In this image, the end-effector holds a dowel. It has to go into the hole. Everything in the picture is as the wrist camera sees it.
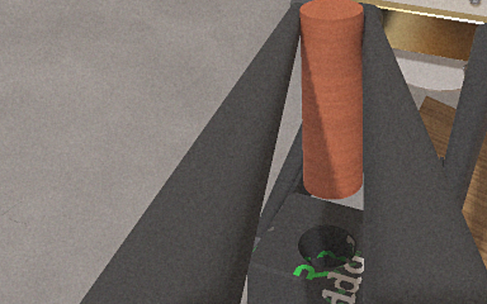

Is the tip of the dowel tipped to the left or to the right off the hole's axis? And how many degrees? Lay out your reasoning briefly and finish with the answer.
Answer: Tip at (333, 180)
30 mm back along its center line: (331, 53)
If it were straight, that would be at (339, 54)
The difference has a component of 8.1 px to the left
At about 4.77 px/mm, that's 8.1 / 4.77 = 1.7 mm
Its tail end leans asin(1.7 / 30) = 3° that way, so its tip points to the right
Answer: 3° right

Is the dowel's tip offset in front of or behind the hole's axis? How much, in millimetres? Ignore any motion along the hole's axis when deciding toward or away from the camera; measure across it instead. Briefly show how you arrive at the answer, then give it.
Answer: Tip at (333, 180), hole at (327, 245)
Gap along the axis ≈ 18.5 mm
Pushed straight in, it lands at (329, 252)
Its miss has a component of 7.0 px toward the viewer
Scale that way ≈ 3.22 px/mm
Offset = 7.0 / 3.22 = 2.2 mm
Answer: 2.2 mm in front

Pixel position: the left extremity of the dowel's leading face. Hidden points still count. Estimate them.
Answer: (303, 180)

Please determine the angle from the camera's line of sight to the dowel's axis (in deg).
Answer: 56

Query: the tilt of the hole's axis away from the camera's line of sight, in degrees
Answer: 50
